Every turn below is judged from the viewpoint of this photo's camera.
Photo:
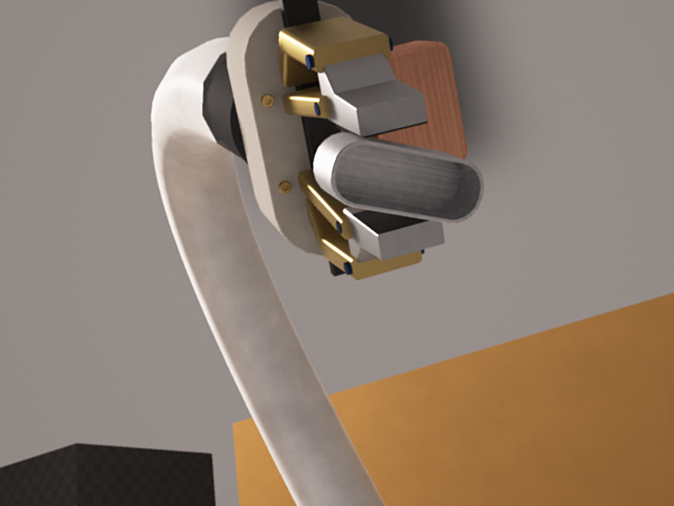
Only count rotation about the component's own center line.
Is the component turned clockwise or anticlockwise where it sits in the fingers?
clockwise
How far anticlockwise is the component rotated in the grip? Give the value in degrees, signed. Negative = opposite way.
-24
